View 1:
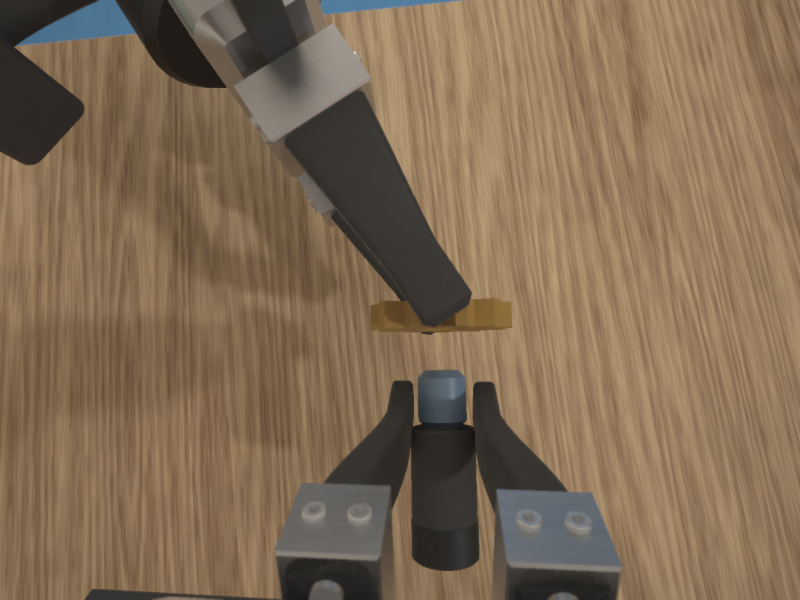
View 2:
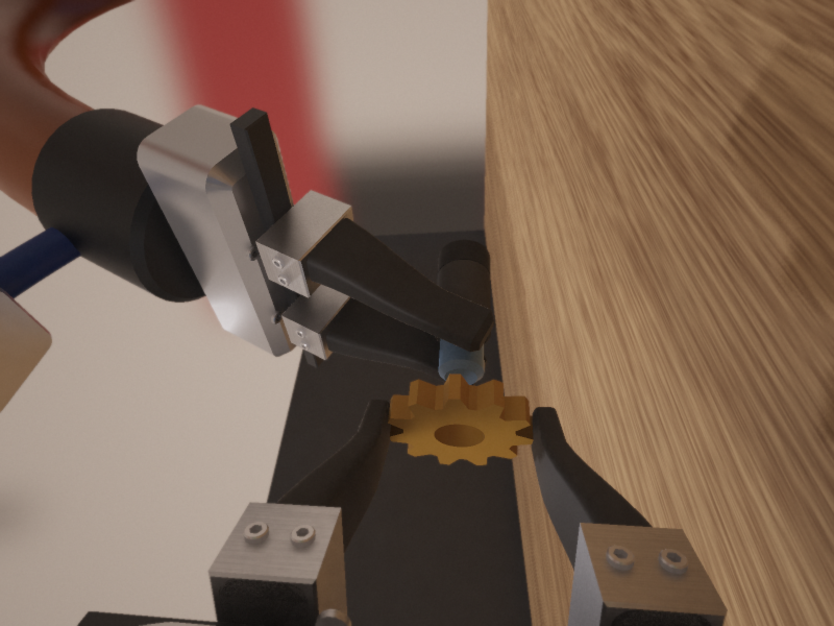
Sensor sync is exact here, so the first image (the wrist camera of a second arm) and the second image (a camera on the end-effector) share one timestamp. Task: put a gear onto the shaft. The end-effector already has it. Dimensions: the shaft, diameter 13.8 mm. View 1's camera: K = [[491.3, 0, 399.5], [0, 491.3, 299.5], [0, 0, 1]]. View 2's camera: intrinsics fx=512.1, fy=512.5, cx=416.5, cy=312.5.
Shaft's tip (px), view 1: [441, 370]
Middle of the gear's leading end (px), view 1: [440, 329]
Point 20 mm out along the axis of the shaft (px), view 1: [440, 301]
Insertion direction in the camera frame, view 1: [0.01, 0.99, -0.11]
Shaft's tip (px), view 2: [460, 377]
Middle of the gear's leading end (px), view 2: [459, 412]
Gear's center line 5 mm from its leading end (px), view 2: [459, 428]
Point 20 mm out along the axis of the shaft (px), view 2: [459, 439]
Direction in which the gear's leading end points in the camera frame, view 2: [0.08, -0.77, 0.63]
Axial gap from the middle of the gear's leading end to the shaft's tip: 11.7 mm
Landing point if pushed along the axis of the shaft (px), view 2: [460, 377]
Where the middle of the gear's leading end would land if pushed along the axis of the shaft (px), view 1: [441, 370]
